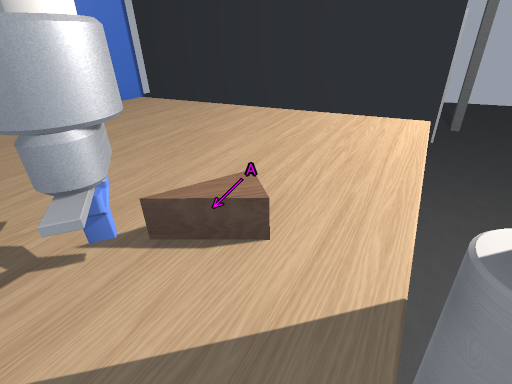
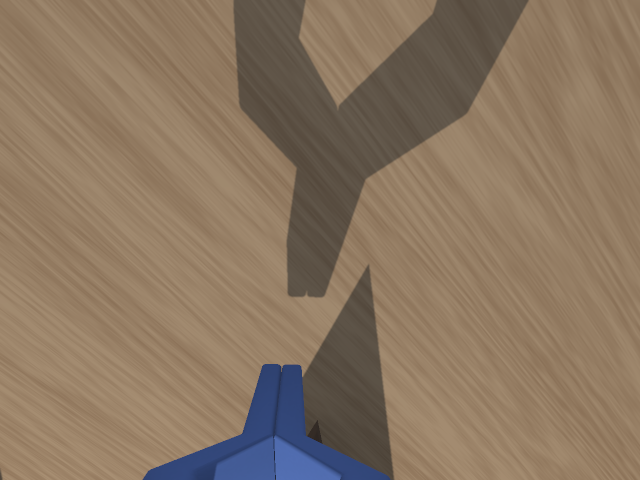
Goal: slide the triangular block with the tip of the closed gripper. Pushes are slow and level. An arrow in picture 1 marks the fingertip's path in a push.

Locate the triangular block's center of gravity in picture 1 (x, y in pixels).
[224, 207]
